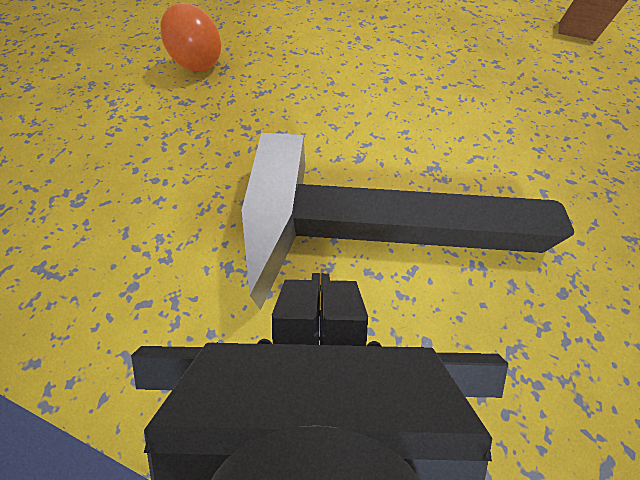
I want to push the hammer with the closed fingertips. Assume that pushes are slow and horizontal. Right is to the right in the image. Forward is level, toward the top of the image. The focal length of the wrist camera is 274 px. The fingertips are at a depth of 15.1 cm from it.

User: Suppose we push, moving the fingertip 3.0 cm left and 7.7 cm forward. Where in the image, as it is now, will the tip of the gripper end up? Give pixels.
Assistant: (276, 183)

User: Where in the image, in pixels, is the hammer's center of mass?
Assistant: (288, 202)

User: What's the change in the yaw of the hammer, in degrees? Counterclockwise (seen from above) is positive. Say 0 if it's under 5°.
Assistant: 0
